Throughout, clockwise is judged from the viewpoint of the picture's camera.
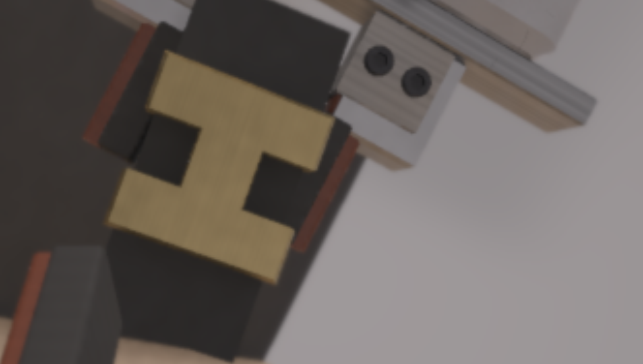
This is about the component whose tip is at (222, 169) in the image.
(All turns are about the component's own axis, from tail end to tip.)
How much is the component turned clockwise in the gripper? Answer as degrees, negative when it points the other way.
-8
